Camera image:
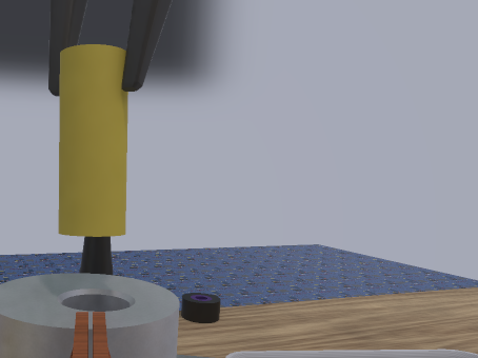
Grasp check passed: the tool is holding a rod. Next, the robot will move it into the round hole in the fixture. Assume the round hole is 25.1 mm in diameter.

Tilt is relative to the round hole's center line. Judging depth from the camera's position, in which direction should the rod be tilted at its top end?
Toward the camera's position

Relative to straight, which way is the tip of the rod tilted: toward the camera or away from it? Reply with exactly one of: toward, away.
toward

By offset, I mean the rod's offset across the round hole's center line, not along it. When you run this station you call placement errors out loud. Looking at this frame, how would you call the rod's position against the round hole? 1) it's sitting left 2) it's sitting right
1

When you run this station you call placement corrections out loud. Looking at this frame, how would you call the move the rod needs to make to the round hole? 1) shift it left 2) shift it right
2
